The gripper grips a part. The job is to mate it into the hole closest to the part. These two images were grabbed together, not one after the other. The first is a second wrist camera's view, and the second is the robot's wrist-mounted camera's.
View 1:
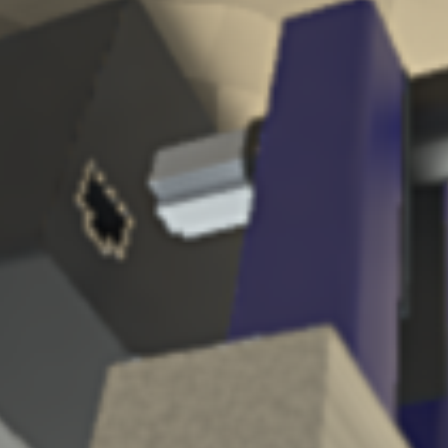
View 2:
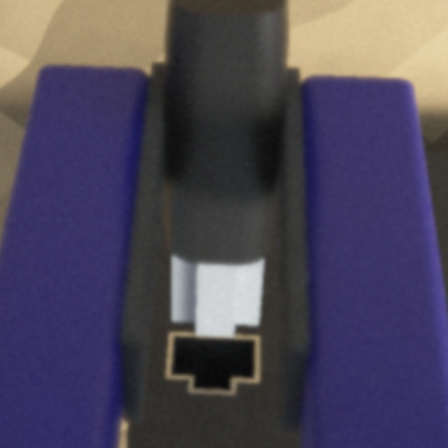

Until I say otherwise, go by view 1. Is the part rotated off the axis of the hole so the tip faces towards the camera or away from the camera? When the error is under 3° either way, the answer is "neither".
neither
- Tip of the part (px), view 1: (170, 194)
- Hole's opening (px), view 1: (105, 210)
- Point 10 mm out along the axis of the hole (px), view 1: (161, 196)
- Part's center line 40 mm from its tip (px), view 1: (428, 129)
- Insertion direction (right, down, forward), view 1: [-0.93, 0.23, 0.27]
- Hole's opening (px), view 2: (213, 357)
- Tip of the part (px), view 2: (216, 305)
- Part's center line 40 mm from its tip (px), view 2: (225, 80)
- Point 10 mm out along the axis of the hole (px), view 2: (215, 312)
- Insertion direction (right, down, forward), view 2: [-0.01, 0.75, 0.66]
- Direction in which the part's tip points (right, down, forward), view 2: [-0.01, 0.75, 0.66]
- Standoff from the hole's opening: 11.5 mm
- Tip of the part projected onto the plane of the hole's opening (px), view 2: (213, 356)
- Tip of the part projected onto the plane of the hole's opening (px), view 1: (105, 210)

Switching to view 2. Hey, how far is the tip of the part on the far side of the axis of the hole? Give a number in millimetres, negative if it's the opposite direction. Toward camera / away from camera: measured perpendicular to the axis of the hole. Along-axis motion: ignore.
+0.1
